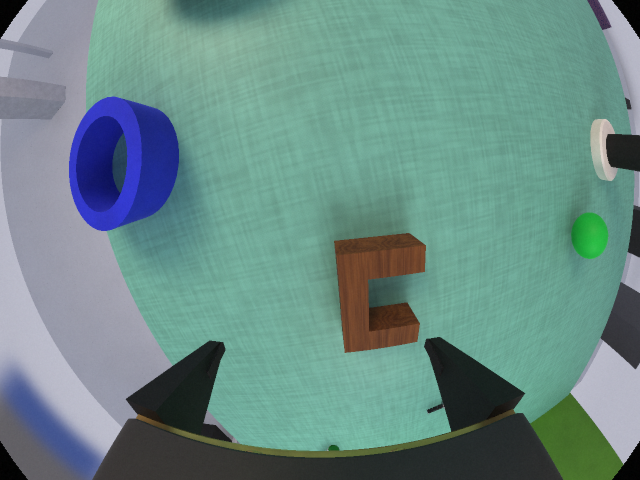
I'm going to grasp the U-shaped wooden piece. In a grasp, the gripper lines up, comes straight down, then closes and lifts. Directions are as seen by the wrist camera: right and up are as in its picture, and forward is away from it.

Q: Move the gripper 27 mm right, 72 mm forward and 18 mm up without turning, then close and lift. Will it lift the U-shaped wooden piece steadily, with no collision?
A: Yes.

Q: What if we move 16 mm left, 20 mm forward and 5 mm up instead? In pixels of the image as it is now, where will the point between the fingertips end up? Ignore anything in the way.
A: (293, 325)

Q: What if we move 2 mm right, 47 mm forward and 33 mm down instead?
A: (326, 361)

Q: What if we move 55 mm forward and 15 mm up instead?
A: (323, 292)

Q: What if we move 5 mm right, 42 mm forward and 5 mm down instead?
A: (330, 328)

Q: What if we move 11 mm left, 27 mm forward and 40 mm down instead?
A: (305, 386)

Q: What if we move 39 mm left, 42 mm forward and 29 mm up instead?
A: (260, 274)

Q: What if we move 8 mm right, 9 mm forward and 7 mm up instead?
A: (341, 329)
